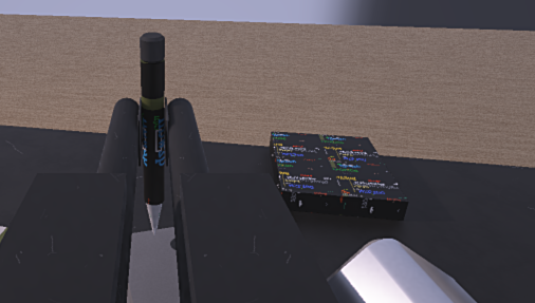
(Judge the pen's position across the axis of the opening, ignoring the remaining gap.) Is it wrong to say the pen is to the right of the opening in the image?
Yes
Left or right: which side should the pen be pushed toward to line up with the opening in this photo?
right
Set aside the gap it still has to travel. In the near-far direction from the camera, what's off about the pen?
It's too near the camera.
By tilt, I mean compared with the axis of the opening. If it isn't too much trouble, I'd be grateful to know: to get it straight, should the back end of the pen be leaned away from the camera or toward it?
Away
